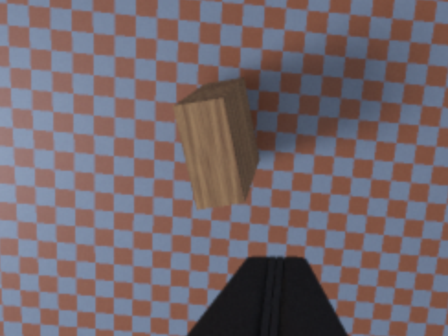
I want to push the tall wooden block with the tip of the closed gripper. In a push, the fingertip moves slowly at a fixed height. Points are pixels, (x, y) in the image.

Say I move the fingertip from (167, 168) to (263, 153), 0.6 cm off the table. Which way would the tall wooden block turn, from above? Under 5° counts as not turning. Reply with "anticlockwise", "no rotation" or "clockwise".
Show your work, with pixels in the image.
In the image, it goes mostly right.
The center of mass is at (222, 136). Projected to the push's height, it's at (231, 124).
The push's line passes below the center of mass.
Pushing right, below the center of mass, turns it counterclockwise.
Answer: anticlockwise
